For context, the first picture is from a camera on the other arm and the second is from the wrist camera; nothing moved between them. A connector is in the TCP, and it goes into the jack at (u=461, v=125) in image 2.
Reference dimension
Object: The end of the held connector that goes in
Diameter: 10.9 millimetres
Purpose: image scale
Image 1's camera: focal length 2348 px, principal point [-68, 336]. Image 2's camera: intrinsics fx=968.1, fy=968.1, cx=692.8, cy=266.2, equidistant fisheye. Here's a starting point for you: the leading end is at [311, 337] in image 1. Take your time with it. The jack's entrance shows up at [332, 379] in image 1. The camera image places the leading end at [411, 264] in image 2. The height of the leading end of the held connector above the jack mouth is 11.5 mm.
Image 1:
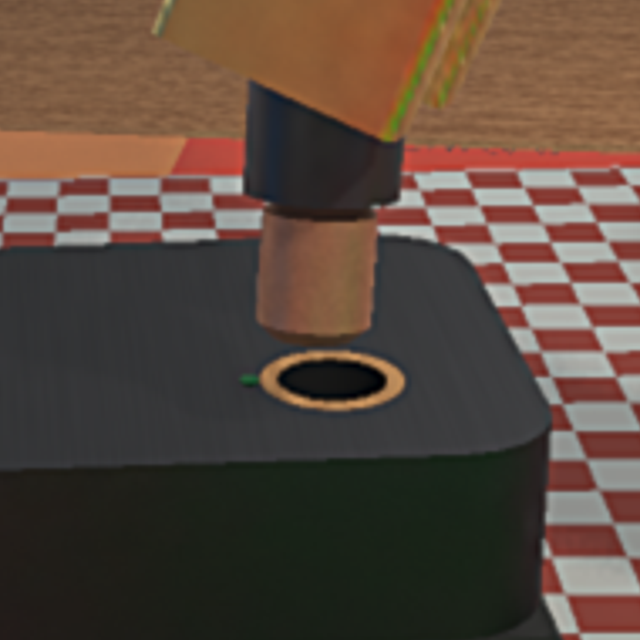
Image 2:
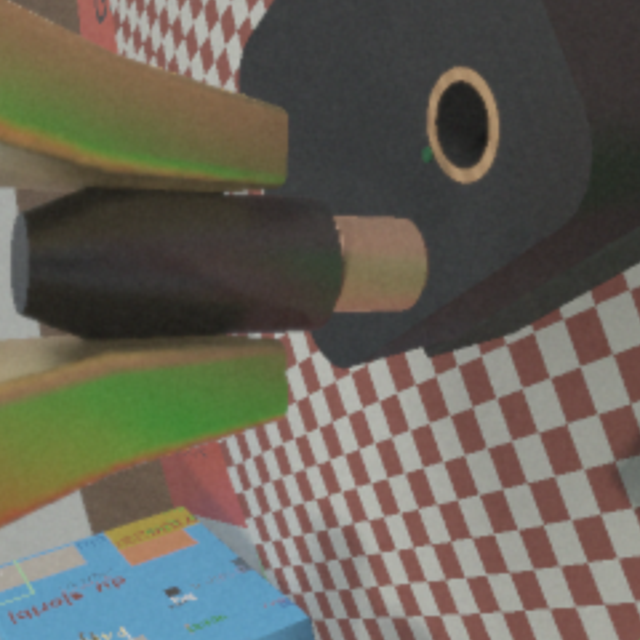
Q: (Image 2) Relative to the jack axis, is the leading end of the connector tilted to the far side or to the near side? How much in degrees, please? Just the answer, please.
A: 0°
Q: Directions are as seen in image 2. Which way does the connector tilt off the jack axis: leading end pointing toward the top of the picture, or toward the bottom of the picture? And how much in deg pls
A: down, 10°
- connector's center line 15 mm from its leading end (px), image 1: [321, 184]
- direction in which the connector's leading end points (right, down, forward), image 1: [-0.02, 0.97, 0.24]
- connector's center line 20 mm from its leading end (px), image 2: [261, 263]
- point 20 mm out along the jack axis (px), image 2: [326, 139]
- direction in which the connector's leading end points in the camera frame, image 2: [0.63, 0.00, 0.78]
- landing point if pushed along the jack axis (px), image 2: [484, 248]
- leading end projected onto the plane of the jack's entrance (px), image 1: [309, 445]
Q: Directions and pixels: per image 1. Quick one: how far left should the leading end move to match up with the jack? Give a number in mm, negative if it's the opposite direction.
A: -2
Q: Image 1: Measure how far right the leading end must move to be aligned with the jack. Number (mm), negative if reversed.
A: 2
